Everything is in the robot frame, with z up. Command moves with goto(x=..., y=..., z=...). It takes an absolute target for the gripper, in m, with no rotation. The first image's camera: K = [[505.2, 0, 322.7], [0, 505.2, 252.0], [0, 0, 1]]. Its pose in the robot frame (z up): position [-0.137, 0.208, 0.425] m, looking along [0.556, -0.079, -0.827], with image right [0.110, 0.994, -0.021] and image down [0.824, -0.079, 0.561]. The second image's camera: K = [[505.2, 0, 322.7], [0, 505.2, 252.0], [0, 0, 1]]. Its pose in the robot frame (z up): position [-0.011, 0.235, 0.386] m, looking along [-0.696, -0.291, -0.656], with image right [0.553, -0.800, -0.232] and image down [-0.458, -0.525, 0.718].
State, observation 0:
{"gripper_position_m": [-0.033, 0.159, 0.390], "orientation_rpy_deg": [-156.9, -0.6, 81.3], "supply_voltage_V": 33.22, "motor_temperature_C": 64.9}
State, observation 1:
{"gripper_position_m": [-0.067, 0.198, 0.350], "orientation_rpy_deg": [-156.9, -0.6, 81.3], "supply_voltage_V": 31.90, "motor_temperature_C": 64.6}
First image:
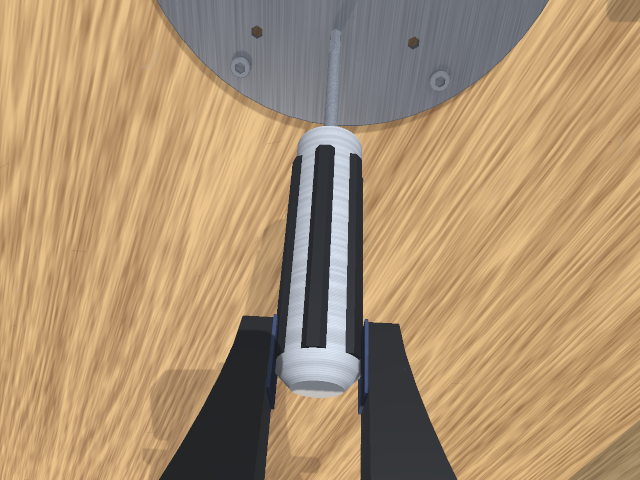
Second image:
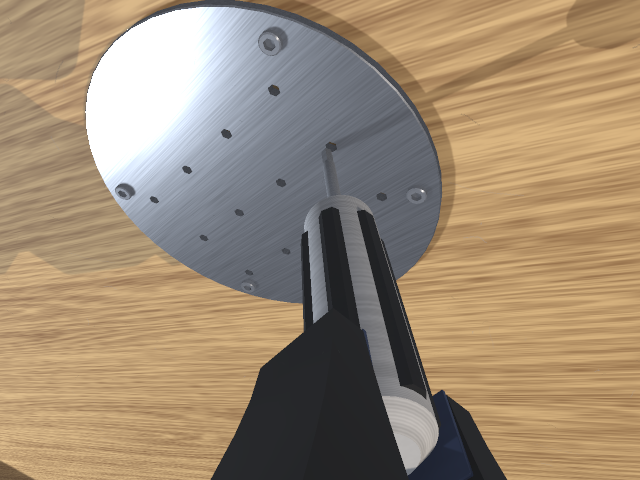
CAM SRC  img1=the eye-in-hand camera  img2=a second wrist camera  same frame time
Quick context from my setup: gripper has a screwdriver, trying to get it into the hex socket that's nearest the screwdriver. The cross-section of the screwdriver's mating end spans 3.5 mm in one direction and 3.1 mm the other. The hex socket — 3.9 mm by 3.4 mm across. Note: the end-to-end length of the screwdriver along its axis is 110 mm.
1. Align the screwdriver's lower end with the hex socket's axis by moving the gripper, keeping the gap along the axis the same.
goto(x=-0.066, y=0.198, z=0.350)
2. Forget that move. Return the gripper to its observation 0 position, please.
goto(x=-0.033, y=0.159, z=0.390)
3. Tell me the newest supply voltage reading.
31.90 V
